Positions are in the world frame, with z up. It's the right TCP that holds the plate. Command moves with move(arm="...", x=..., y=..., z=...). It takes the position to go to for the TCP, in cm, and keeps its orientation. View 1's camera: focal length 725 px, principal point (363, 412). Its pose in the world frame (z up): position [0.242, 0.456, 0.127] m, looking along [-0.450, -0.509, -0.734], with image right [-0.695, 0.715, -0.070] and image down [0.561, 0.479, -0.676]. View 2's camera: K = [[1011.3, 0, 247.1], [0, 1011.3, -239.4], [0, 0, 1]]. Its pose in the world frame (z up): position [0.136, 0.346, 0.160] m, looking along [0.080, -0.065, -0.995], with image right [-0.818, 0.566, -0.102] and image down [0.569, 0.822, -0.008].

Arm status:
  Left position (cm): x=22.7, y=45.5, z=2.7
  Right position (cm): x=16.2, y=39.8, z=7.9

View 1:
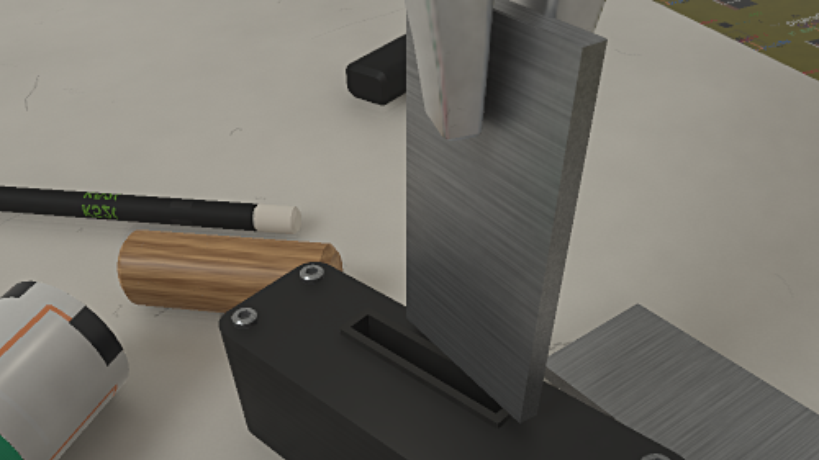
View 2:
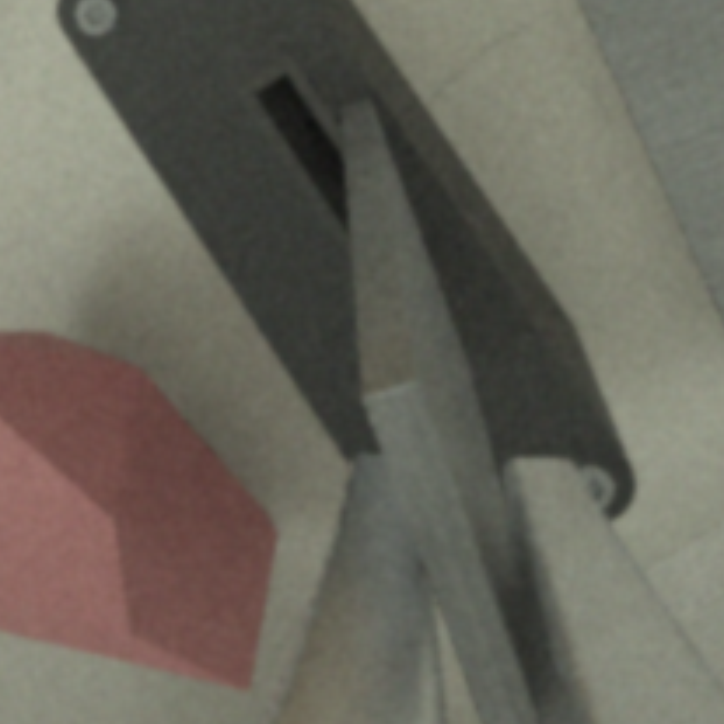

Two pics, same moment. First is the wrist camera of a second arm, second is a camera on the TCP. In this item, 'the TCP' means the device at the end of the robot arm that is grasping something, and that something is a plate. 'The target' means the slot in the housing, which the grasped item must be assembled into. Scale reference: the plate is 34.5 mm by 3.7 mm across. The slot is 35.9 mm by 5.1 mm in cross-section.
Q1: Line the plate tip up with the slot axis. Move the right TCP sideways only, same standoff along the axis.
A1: move(arm="right", x=16.6, y=39.2, z=7.9)
